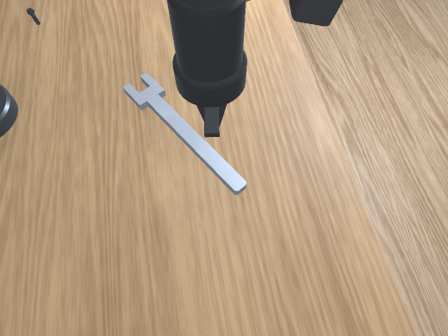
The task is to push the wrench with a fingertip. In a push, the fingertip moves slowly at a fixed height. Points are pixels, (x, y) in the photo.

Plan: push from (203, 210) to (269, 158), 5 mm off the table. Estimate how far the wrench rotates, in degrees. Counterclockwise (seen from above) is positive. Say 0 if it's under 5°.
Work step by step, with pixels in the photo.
In the photo, it goes mostly right.
The center of mass is at (179, 126).
The push's line passes below the center of mass.
Pushing right, below the center of mass, turns it counterclockwise.
Answer: 25
